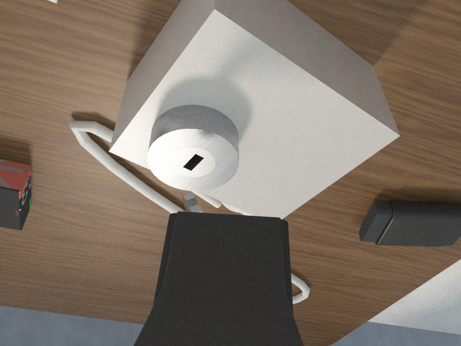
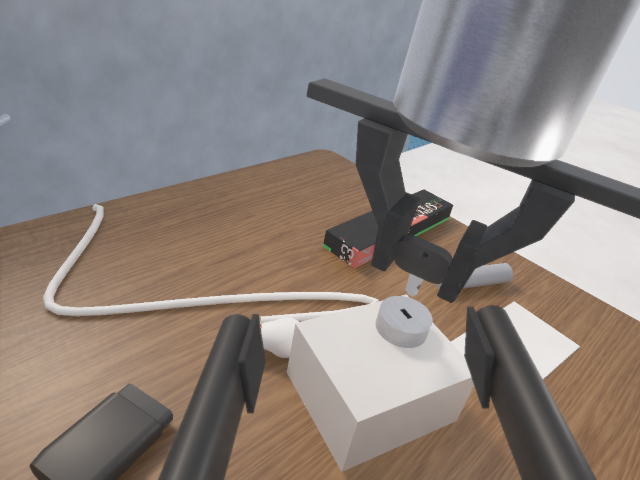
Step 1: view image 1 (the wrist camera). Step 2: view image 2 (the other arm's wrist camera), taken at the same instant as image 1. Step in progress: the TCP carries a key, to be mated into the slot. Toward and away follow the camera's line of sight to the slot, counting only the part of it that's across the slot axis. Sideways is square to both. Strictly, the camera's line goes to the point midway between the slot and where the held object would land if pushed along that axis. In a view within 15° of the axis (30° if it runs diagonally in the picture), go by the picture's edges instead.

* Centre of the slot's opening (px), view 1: (193, 162)
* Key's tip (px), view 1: (187, 196)
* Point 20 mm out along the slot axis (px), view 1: (188, 222)
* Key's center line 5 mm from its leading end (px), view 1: (193, 210)
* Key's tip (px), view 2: (411, 293)
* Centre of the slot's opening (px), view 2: (406, 313)
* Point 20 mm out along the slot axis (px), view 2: (417, 280)
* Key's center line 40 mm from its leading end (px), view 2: (426, 246)
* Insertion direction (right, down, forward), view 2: [-0.16, 0.83, 0.54]
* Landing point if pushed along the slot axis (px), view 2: (405, 312)
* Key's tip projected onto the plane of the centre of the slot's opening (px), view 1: (189, 163)
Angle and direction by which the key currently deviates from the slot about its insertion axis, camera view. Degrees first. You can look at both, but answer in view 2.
34° counterclockwise
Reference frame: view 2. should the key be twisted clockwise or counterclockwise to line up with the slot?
clockwise
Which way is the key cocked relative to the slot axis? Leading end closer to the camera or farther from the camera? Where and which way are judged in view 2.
Farther
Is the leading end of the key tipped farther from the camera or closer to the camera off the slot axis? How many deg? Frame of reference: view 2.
Farther, 24°
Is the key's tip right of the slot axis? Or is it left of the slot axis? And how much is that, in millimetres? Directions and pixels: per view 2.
0 mm
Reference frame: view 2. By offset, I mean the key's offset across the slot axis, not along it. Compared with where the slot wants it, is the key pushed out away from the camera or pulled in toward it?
Pushed out
